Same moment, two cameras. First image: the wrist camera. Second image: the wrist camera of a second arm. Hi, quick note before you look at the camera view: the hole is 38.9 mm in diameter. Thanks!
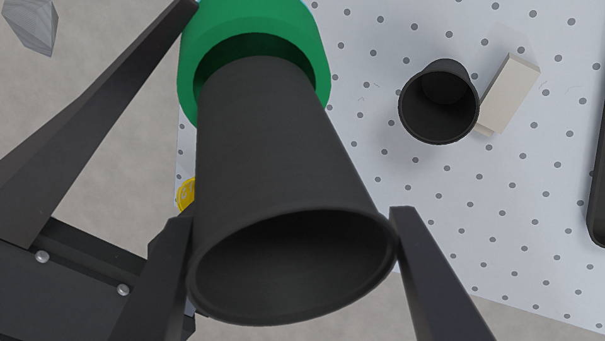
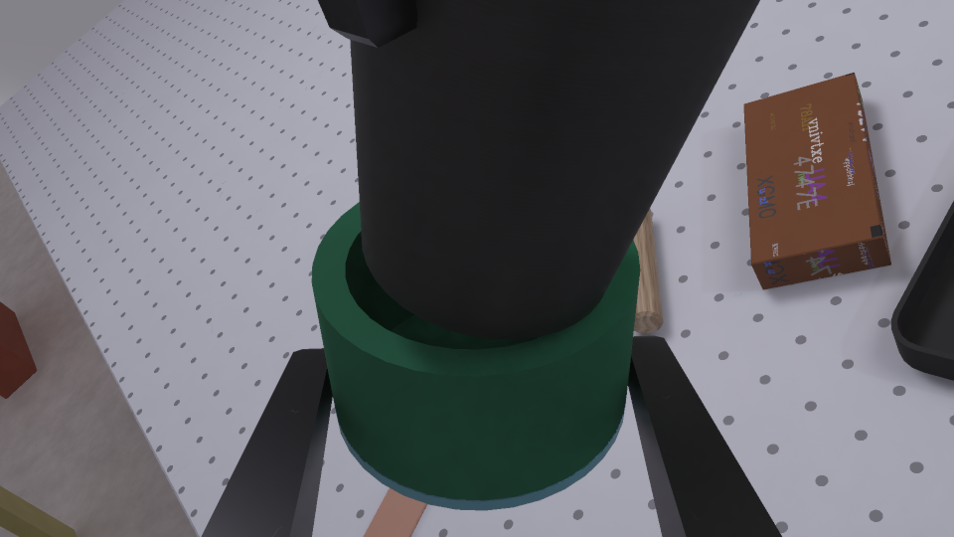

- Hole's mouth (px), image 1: (255, 88)
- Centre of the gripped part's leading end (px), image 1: (256, 102)
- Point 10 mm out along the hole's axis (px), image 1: (256, 106)
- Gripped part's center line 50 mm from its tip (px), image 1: (285, 231)
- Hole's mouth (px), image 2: (475, 258)
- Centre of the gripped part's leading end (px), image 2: (487, 247)
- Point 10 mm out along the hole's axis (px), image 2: (473, 203)
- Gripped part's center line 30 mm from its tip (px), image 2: (526, 66)
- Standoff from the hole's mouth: 4 mm
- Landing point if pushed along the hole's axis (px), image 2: (487, 266)
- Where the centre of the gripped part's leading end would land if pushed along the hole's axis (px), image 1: (255, 96)
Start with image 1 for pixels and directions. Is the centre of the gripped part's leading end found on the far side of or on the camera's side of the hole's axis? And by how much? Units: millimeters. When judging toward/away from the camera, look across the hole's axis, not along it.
Far side, 3 mm
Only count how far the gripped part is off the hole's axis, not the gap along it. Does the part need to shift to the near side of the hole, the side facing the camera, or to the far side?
near
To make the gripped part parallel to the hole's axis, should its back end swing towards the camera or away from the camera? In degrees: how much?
Towards, 10°
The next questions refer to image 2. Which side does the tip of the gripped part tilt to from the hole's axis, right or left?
Left
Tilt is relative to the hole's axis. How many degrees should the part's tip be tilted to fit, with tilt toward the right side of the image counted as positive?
10°
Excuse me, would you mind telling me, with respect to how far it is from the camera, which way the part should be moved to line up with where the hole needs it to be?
Farther from the camera
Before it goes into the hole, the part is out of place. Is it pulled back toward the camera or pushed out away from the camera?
Pulled back
